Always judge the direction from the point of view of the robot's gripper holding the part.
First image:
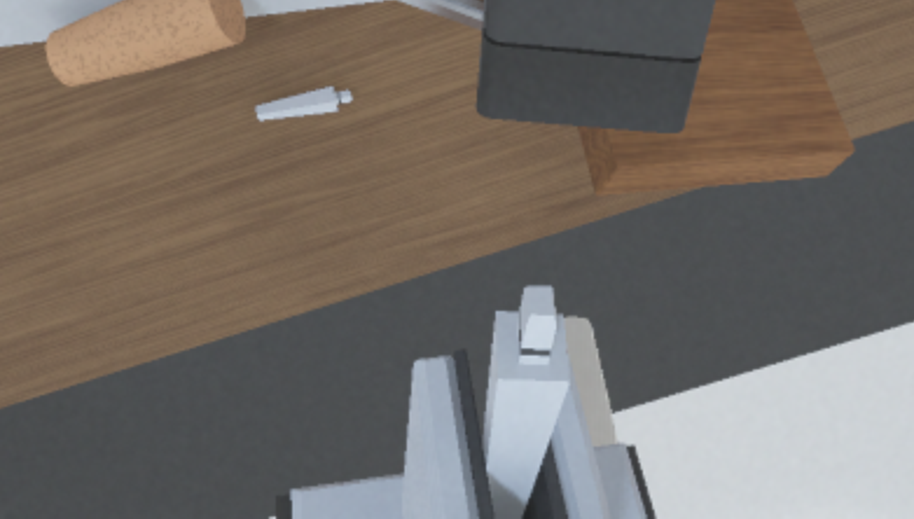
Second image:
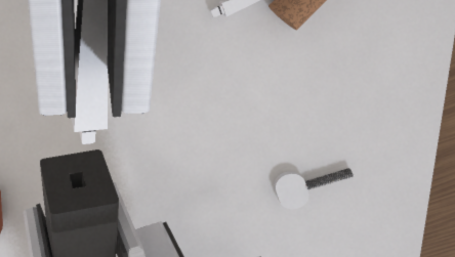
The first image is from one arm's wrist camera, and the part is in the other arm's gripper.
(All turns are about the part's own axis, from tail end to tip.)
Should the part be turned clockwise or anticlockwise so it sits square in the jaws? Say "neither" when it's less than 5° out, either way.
Clockwise

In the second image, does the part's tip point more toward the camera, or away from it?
Away
